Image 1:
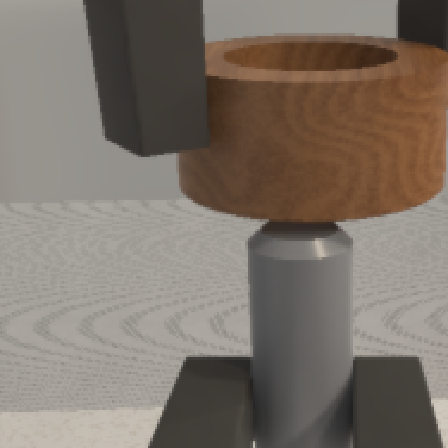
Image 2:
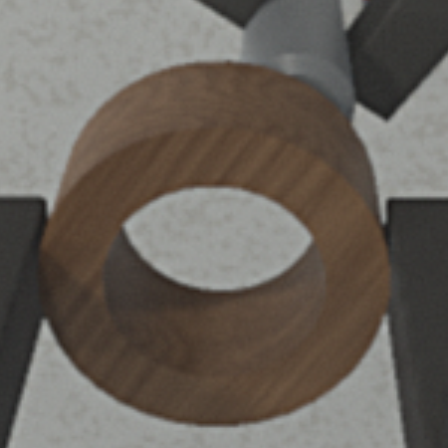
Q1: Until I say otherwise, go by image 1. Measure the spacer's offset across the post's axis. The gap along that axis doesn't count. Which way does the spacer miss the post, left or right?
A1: right

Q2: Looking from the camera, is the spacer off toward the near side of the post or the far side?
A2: Far side

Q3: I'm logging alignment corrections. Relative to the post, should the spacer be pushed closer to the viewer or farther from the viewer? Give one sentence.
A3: It should be pushed closer to the viewer.

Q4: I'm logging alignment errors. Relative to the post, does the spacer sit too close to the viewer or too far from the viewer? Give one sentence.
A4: It sits too far from the viewer.
